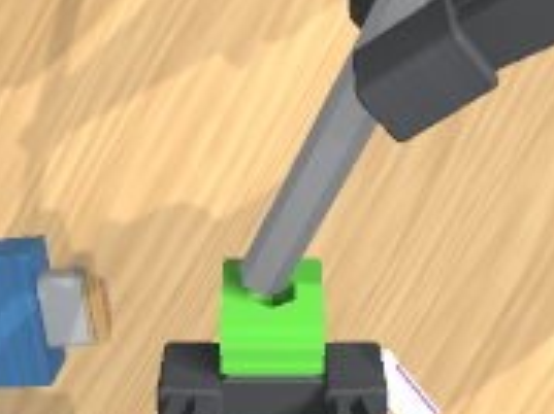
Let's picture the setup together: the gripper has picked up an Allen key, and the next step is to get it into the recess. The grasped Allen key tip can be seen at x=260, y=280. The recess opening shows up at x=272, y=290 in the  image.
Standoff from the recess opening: 2.2 mm
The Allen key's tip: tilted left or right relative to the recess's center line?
Left
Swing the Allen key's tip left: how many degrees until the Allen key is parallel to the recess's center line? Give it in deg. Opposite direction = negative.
-21
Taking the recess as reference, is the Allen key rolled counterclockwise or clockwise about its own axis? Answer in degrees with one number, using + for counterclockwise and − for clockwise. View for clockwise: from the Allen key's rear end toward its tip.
10
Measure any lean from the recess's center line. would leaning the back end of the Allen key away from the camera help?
yes
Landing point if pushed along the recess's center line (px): x=260, y=290
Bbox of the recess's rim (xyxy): [248, 275, 296, 307]
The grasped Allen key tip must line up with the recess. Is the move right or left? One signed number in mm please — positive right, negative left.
1.9
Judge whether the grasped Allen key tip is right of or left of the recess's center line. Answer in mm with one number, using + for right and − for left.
-1.9
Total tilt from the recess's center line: 22°
